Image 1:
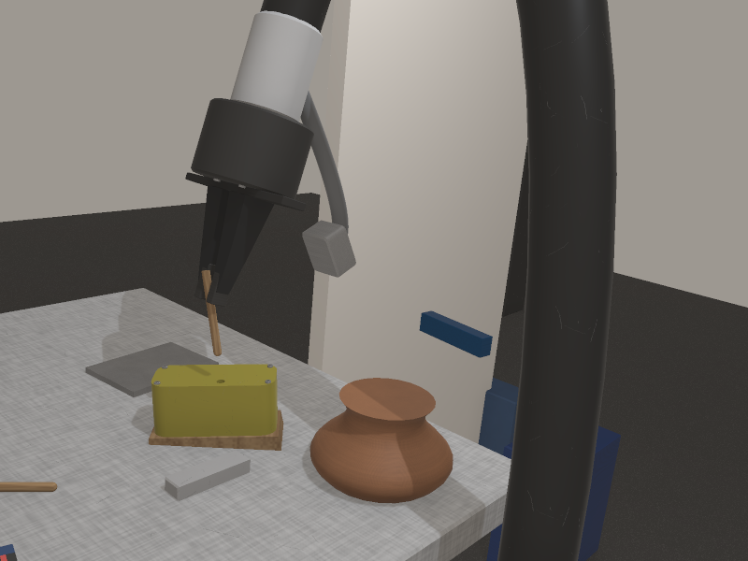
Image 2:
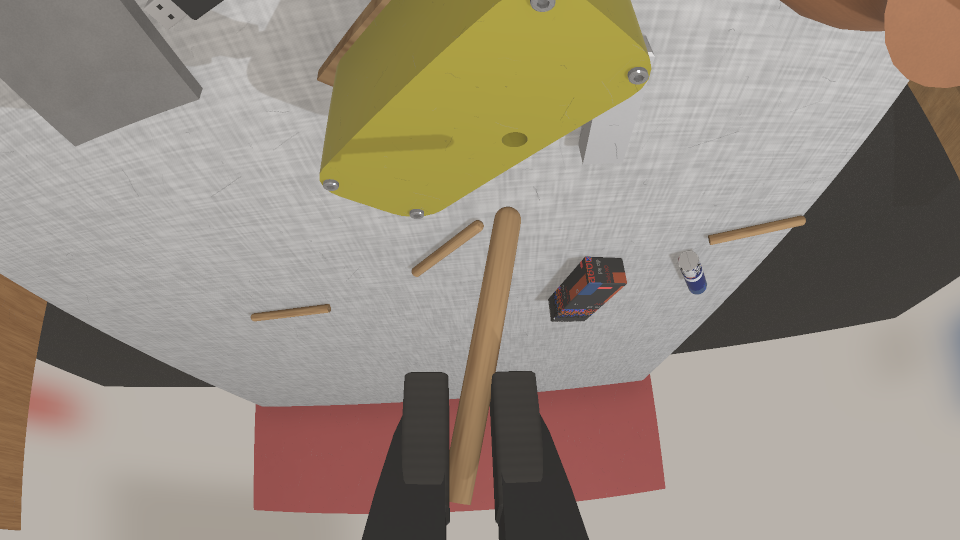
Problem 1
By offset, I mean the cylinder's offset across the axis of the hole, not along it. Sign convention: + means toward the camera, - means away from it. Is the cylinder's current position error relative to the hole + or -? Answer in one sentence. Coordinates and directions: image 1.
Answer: The error is -.

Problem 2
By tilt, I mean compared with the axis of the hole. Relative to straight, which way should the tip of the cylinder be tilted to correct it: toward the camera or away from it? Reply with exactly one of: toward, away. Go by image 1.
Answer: away

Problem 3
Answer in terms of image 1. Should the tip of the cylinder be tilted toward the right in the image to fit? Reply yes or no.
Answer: no

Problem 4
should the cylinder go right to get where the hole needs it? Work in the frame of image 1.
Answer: yes
